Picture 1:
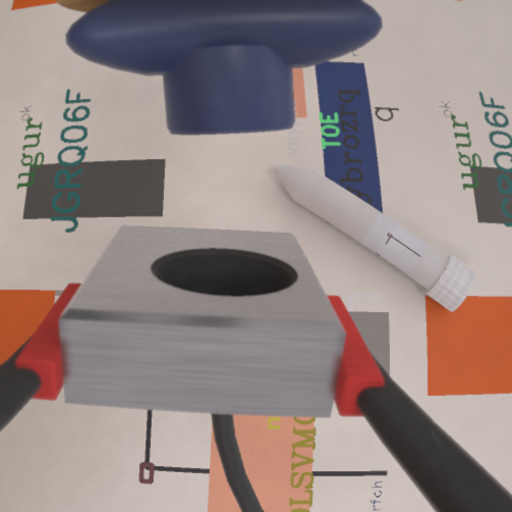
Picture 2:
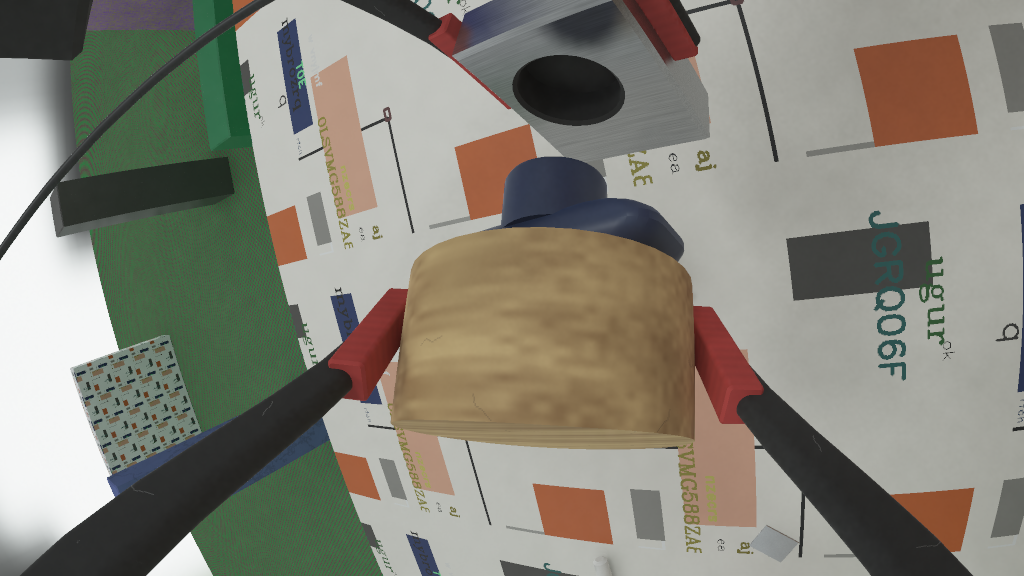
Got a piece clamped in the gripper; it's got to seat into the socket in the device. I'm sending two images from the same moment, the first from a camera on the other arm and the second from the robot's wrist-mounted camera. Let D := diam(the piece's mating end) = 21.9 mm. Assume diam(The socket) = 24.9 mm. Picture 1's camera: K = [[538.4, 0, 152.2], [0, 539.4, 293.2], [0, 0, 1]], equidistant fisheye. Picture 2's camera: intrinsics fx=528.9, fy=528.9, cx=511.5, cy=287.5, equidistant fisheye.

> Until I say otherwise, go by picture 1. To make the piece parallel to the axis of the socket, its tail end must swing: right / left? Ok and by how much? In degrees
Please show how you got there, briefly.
Tip at [231, 129]
20 mm back along its center line: [222, 14]
If it were straight, that would be at [234, 13]
The difference has a component of 11.5 px left
At about 5.99 px/mm, that's 11.5 / 5.99 = 1.9 mm
Its tail end leans asin(1.9 / 20) = 5° that way, so its tip points right
Final answer: Right, 5 degrees
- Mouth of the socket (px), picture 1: [224, 269]
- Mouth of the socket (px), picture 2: [568, 93]
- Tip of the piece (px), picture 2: [556, 183]
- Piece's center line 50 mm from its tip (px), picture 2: [543, 421]
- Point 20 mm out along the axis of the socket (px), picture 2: [558, 163]
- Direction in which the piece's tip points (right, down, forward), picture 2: [0.07, -0.94, 0.34]
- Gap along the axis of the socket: 25.1 mm
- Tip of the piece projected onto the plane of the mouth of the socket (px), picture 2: [568, 93]
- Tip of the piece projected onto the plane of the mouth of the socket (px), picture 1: [224, 269]

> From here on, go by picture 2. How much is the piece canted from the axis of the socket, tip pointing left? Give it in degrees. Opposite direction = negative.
5

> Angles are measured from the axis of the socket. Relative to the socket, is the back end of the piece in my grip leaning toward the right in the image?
Yes
